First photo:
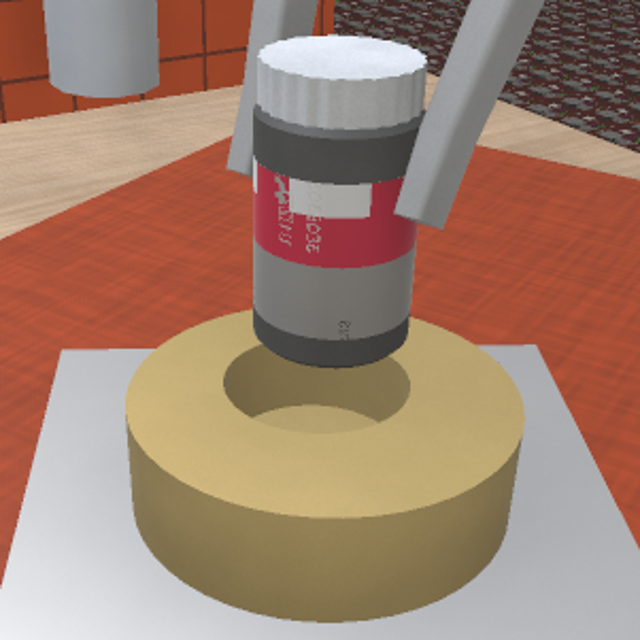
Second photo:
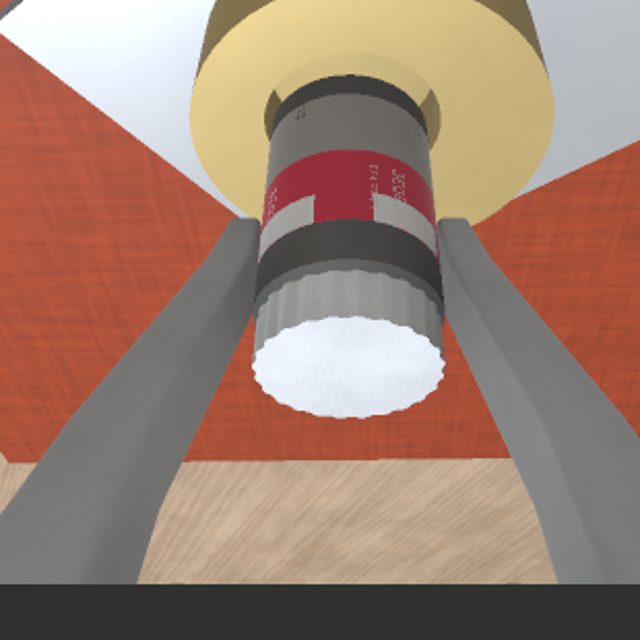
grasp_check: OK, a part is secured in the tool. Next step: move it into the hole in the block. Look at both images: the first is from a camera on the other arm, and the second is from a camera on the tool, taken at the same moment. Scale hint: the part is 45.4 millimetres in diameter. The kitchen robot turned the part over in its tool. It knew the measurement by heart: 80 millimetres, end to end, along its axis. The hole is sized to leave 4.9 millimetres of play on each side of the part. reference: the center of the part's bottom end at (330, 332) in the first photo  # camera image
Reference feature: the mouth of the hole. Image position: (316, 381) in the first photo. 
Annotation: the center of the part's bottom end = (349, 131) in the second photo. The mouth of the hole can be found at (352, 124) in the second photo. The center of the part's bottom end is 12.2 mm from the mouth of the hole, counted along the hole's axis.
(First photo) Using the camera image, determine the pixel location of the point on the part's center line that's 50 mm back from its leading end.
(337, 169)
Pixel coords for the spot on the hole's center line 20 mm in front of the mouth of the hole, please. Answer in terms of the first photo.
(319, 321)
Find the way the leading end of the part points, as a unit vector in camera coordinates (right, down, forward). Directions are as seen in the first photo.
[-0.02, 0.84, 0.54]
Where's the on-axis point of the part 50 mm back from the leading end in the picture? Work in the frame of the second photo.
(348, 266)
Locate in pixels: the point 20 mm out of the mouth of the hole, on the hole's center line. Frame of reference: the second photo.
(352, 169)
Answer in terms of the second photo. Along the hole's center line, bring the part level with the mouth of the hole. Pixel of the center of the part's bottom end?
(349, 103)
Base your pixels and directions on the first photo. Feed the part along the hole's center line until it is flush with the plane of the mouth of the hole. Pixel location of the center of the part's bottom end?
(328, 368)
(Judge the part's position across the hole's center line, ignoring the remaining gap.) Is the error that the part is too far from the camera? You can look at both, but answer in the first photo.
Yes
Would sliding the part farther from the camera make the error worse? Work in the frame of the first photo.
Yes
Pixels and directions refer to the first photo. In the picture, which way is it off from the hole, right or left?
right
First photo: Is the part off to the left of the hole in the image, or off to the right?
It's off to the right.
